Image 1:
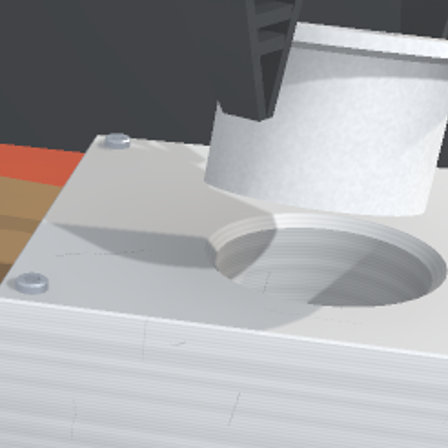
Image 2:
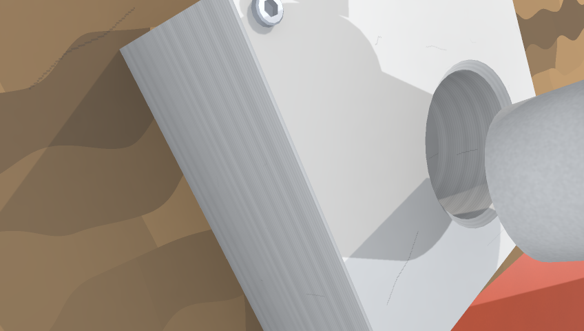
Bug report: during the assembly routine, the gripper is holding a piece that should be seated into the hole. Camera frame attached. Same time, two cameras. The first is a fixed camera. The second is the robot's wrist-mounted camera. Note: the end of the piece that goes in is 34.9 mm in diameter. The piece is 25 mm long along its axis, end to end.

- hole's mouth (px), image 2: (476, 144)

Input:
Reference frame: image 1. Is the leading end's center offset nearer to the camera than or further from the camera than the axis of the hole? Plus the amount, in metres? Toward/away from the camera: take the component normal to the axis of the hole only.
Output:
nearer, 0.0077 m

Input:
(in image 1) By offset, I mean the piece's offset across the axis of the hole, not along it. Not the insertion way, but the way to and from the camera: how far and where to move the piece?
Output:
7.7 mm farther from the camera
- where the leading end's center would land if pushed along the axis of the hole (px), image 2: (478, 179)
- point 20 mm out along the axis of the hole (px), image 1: (344, 139)

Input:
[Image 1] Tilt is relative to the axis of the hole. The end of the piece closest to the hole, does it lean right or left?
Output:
It leans left.

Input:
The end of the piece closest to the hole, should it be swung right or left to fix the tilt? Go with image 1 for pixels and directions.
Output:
It should be swung right.
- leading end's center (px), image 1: (312, 194)
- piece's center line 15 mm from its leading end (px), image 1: (333, 96)
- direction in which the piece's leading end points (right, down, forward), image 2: [-0.54, 0.21, 0.82]
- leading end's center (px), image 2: (535, 180)
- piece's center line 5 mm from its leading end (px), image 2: (558, 176)

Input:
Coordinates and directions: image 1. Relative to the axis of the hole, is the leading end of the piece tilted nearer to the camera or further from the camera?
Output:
nearer

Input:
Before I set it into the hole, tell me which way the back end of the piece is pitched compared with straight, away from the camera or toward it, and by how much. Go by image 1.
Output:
Away from the camera by 13°
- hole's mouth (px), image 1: (324, 256)
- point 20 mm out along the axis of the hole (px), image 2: (566, 140)
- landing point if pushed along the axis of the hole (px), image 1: (299, 271)

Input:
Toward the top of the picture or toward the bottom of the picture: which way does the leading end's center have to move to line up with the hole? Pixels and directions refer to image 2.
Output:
up
